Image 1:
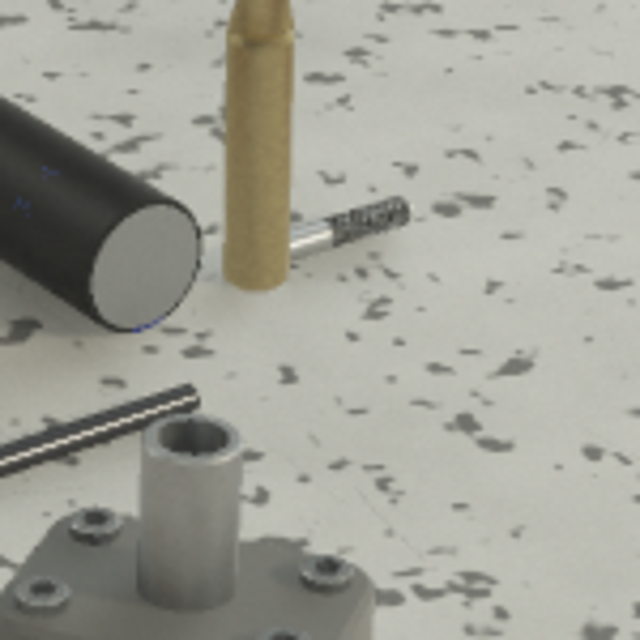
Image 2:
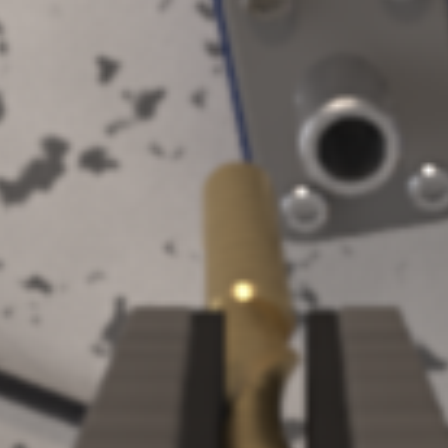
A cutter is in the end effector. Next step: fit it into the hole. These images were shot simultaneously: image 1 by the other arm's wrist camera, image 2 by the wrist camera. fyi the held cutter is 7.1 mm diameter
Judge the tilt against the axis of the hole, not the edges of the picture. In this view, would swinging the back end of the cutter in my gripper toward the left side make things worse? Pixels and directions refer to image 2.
No
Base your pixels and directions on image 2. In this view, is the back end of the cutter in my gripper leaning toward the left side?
No
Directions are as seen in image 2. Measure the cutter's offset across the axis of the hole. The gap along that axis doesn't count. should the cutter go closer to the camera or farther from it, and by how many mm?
farther from the camera, 1.3 mm
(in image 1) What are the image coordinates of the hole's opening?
(192, 437)
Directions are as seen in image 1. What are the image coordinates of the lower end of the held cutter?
(255, 279)
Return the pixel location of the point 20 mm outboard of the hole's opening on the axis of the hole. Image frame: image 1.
(199, 269)
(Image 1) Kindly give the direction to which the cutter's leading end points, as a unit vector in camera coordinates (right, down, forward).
[-0.04, 0.86, 0.51]
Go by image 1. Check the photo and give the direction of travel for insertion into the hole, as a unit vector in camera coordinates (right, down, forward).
[-0.06, 0.88, 0.46]
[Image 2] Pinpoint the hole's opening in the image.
(351, 149)
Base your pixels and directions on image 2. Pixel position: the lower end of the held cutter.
(237, 192)
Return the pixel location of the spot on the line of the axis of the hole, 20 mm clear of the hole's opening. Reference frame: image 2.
(363, 220)
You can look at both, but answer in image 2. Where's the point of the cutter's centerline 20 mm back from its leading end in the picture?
(246, 277)
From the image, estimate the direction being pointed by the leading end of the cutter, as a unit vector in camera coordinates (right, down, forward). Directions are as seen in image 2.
[-0.05, -0.29, 0.96]
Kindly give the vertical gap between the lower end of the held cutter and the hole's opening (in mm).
13.9
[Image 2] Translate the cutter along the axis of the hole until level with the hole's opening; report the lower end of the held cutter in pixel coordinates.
(240, 145)
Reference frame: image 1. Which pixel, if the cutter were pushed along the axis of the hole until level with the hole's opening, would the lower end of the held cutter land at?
(250, 392)
